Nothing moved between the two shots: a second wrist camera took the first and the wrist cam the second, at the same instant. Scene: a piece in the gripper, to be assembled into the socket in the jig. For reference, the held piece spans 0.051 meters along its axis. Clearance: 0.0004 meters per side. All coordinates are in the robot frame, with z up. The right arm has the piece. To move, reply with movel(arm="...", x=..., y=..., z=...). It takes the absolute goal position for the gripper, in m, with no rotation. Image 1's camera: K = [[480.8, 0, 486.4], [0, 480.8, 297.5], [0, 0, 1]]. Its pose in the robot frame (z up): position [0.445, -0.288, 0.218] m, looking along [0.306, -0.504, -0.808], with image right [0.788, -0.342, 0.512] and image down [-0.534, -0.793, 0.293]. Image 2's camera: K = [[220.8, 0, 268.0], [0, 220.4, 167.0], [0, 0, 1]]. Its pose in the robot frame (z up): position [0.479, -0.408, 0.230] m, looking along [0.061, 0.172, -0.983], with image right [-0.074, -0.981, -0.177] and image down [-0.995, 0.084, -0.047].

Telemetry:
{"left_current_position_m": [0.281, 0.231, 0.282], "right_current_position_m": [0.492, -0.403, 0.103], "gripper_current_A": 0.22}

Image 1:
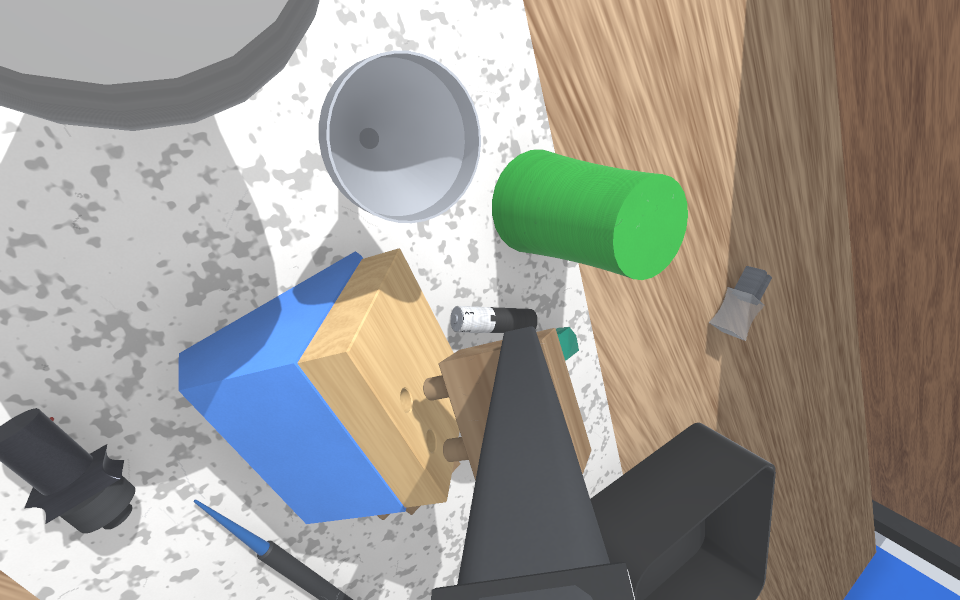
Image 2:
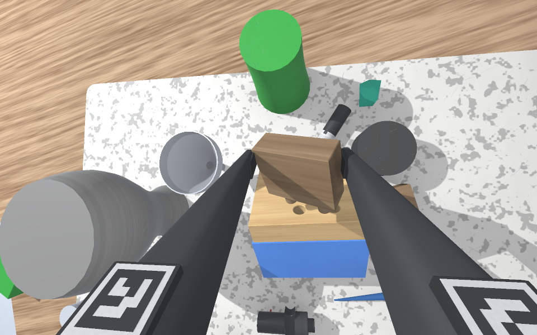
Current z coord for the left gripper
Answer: 0.282 m
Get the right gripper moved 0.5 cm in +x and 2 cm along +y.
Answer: movel(arm="right", x=0.497, y=-0.383, z=0.103)
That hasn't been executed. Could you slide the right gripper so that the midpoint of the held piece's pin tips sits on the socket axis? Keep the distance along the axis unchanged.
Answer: movel(arm="right", x=0.496, y=-0.409, z=0.098)
